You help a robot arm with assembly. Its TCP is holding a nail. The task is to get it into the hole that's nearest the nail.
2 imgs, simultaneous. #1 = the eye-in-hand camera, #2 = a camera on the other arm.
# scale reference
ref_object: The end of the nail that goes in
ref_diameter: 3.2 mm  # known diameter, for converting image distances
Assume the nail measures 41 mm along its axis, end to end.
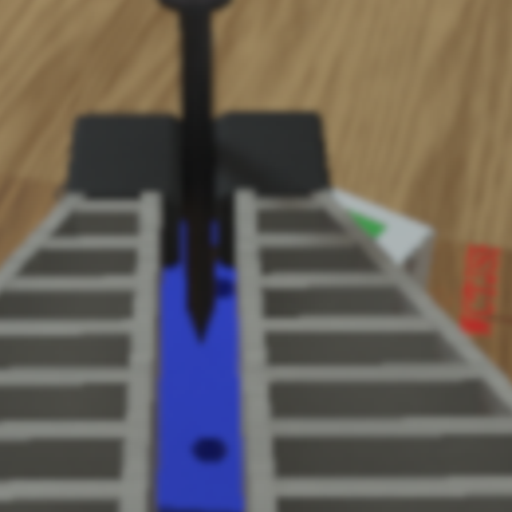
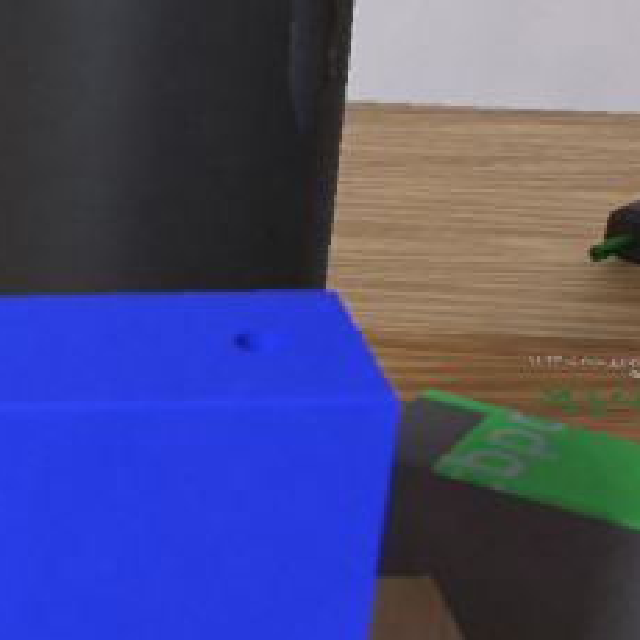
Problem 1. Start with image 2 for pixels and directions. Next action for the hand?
Swing the nail's rear end 3° away from the viewer, pivoting on its leading end. Shift the nail 2 mm to the left and 1 mm away from the viewer. Then slide it straight in.
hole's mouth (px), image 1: [209, 449]
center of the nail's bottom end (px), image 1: [201, 343]
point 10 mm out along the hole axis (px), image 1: [213, 384]
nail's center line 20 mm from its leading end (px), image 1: [198, 182]
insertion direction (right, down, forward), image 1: [-0.02, 0.80, 0.61]
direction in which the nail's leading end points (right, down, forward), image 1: [0.02, 0.82, 0.57]
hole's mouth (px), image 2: [258, 341]
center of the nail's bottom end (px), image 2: [305, 139]
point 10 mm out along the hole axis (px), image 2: [269, 226]
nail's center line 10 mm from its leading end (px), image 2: [315, 9]
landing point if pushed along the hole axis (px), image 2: [283, 348]
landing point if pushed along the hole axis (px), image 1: [196, 460]
